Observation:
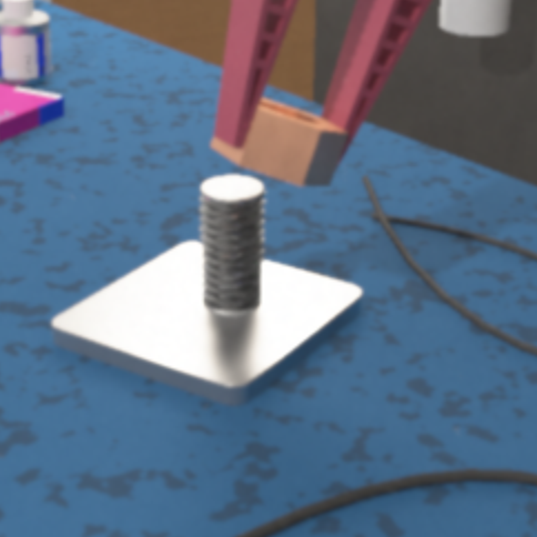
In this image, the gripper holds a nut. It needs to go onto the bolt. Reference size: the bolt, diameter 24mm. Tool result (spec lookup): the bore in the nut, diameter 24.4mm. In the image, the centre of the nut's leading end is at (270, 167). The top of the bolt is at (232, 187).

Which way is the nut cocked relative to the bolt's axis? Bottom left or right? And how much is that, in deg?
18 deg left

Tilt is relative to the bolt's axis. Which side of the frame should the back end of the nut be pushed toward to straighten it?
Left

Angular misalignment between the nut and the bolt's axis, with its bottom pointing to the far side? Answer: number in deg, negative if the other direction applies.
-11

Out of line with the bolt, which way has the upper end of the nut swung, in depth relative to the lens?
Away from the lens

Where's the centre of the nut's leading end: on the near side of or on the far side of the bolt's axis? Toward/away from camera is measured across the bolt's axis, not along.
Near side

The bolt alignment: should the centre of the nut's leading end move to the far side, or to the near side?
Far side

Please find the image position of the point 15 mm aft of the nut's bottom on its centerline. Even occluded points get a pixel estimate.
(283, 127)

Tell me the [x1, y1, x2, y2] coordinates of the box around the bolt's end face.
[202, 176, 262, 198]

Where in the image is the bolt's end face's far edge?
(232, 176)

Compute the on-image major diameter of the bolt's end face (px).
60

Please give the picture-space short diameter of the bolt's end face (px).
22

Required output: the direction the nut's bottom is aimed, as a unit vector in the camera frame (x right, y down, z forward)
[-0.32, 0.94, 0.15]

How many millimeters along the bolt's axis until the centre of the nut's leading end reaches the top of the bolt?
11.1 mm

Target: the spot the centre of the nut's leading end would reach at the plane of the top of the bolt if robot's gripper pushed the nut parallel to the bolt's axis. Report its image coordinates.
(269, 196)
